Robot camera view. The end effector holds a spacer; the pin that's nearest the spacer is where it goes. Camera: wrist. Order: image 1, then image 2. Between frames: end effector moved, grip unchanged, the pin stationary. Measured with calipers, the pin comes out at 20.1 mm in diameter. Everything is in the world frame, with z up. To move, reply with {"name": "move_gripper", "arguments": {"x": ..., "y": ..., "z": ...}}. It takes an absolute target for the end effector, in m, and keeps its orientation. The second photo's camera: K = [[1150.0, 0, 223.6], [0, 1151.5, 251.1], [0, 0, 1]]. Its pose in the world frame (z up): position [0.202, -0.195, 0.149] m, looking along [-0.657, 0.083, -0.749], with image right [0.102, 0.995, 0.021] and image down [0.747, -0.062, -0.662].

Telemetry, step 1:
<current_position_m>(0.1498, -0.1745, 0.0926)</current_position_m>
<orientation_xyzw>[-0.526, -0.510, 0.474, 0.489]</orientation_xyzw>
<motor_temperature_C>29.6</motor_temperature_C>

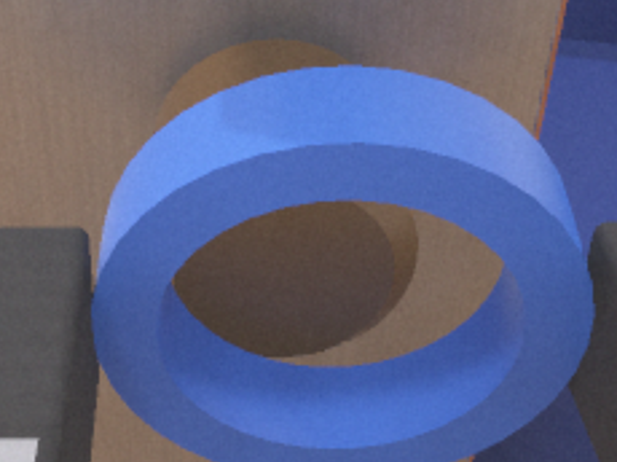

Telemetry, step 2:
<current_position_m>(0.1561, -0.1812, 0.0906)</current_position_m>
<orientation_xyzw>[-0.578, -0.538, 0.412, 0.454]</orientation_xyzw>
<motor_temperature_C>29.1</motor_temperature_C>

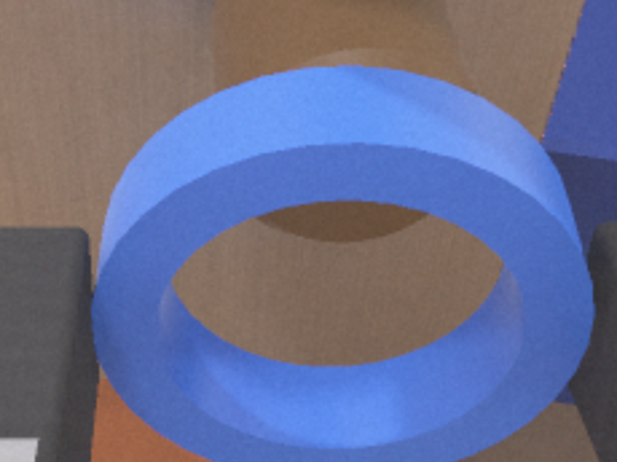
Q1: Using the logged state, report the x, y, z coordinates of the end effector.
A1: (0.1561, -0.1812, 0.0906)
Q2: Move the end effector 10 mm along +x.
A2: {"name": "move_gripper", "arguments": {"x": 0.1661, "y": -0.1812, "z": 0.0906}}
